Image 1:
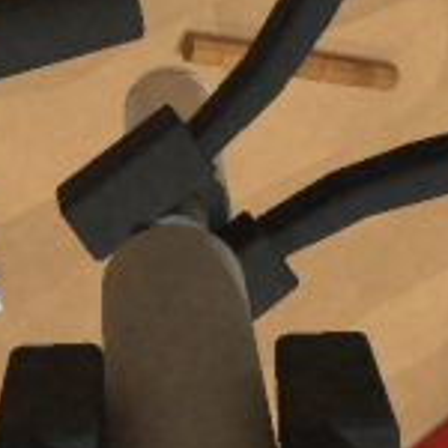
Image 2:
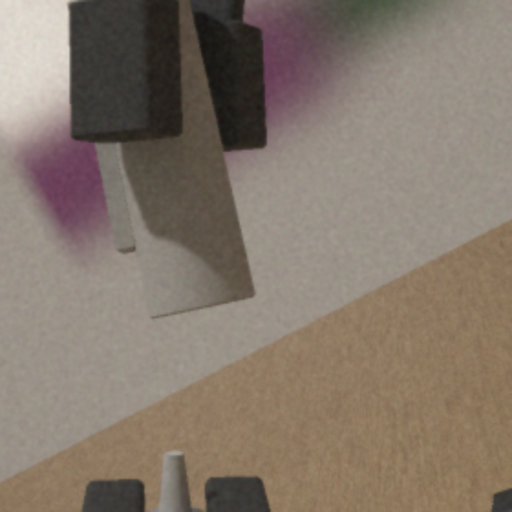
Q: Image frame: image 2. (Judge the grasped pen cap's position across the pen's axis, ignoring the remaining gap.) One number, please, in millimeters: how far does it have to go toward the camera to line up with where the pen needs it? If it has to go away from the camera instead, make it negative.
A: -2.4 mm
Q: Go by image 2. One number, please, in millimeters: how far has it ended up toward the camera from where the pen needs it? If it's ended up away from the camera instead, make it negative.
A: +2.4 mm
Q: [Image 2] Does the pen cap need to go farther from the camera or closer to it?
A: Farther from the camera, by 2.4 mm.
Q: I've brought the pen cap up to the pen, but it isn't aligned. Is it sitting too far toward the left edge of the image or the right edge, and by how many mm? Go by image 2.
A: The right edge, 4.3 mm
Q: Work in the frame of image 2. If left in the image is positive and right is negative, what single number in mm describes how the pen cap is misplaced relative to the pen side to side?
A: -4.3 mm
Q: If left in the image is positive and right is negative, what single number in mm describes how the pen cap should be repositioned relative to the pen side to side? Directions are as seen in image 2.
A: +4.3 mm
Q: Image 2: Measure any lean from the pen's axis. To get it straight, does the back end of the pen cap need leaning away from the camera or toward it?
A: Toward the camera
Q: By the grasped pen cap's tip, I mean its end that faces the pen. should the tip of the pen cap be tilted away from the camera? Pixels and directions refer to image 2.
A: yes
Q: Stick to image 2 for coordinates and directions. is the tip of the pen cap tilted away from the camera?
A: no
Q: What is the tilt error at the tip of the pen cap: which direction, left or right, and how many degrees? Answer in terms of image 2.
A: Right, 10°
